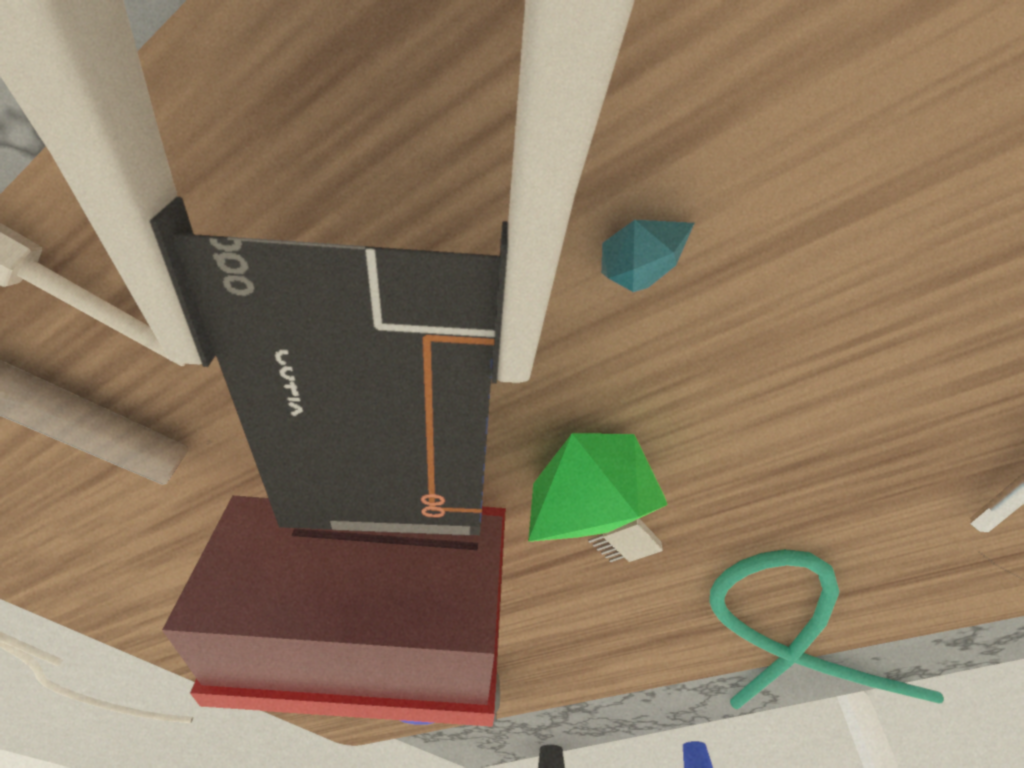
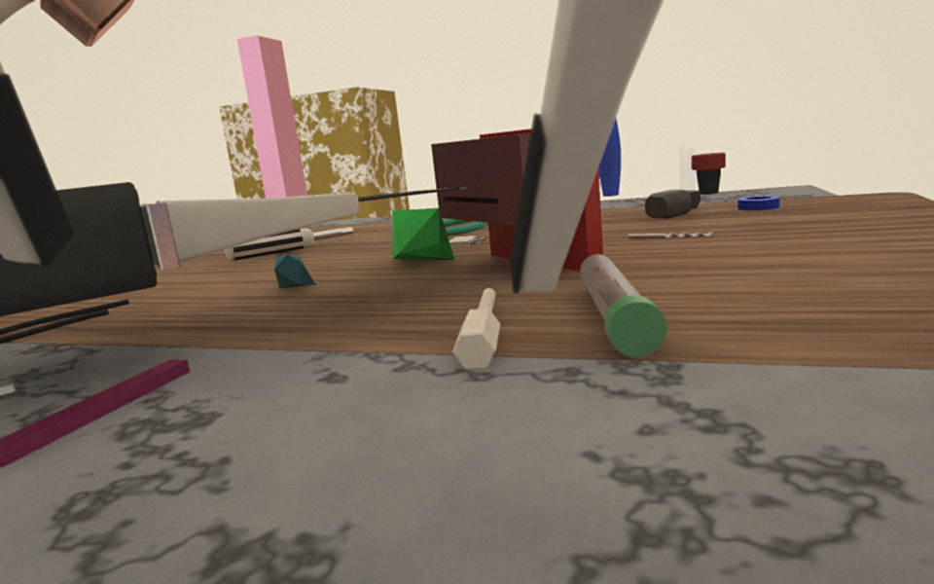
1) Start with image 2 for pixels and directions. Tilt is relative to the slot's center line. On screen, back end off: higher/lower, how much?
Higher, 2°
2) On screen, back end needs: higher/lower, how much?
Lower, 2°
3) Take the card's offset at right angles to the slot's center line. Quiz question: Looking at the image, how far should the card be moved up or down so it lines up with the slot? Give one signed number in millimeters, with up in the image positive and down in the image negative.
-8 mm
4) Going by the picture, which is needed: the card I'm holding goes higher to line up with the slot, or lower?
lower
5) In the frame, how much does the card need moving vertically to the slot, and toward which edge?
8 mm, toward the bottom edge
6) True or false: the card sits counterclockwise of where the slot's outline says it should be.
True.
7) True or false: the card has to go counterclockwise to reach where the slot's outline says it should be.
False.
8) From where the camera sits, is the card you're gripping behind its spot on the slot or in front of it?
Behind
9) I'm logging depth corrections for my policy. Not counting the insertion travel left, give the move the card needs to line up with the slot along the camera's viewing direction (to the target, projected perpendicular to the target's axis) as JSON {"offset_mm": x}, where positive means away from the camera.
{"offset_mm": -1}
